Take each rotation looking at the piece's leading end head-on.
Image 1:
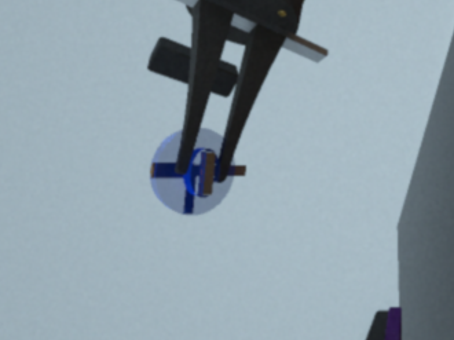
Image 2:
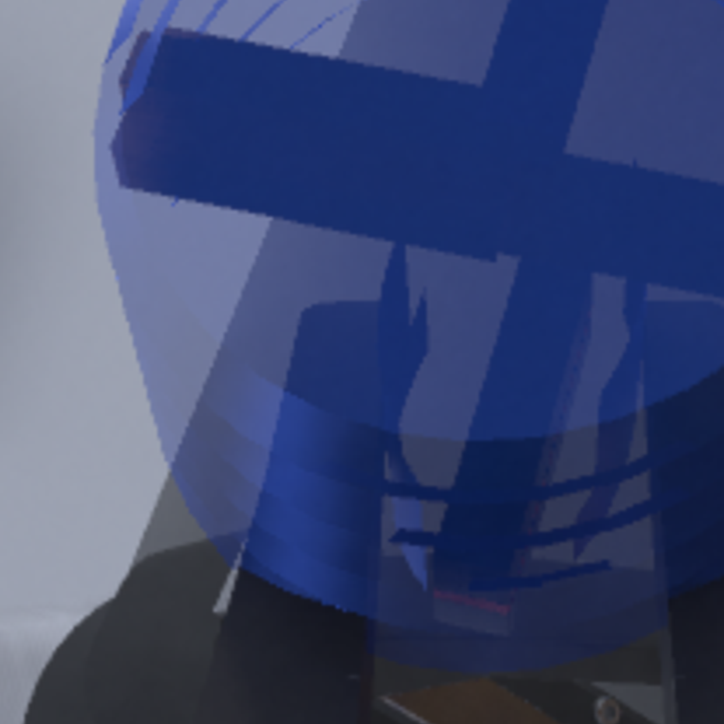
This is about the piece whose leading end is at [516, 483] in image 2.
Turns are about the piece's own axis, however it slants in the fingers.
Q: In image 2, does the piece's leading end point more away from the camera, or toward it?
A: away
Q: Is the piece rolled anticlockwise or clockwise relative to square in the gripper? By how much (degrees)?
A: 14 degrees anticlockwise
